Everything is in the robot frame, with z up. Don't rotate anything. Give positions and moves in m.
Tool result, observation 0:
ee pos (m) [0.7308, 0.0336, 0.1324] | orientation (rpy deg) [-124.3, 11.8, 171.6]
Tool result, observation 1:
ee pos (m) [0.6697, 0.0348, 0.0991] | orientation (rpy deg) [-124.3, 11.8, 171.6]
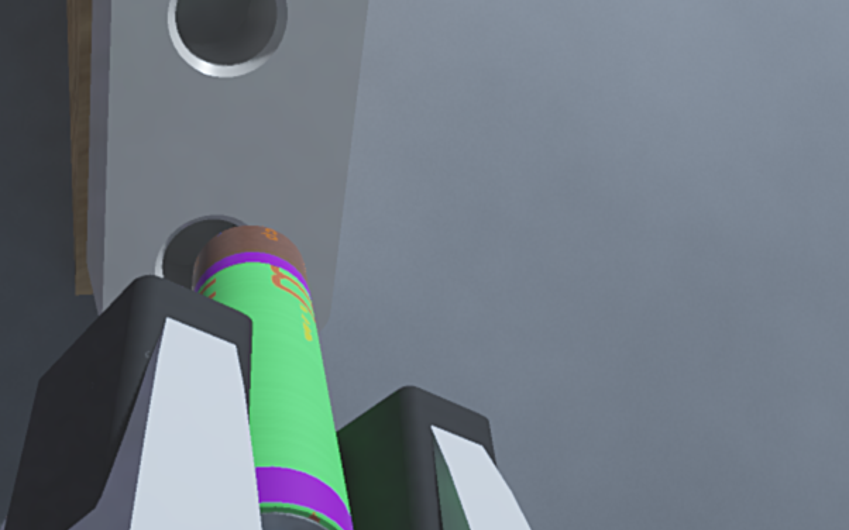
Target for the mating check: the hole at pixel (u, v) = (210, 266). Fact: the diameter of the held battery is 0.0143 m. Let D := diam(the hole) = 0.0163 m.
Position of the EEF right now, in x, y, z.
[0.6697, 0.0348, 0.0991]
